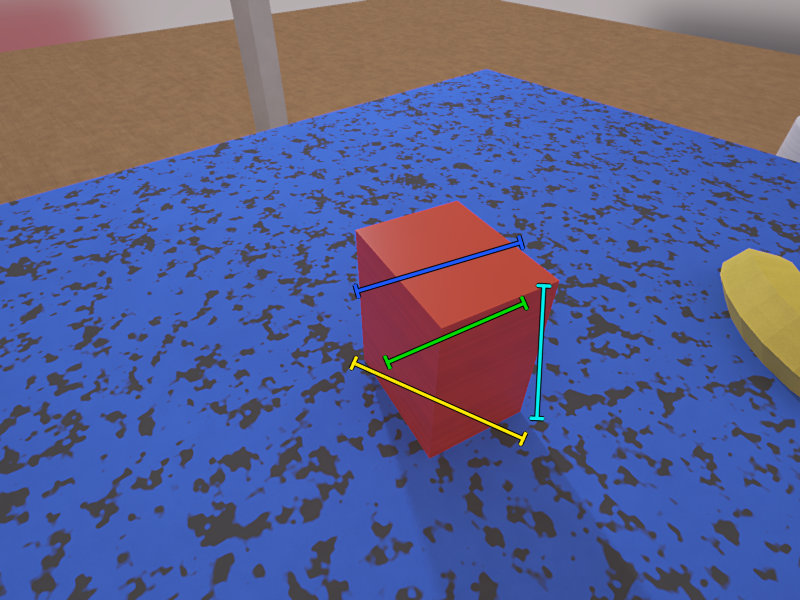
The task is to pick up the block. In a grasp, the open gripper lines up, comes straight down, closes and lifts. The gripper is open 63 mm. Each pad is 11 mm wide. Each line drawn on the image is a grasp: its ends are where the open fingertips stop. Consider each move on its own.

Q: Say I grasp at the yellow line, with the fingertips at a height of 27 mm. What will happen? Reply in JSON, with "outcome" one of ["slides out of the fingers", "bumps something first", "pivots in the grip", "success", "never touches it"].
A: {"outcome": "slides out of the fingers"}

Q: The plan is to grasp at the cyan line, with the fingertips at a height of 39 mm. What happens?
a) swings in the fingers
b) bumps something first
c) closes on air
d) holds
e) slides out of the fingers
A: e
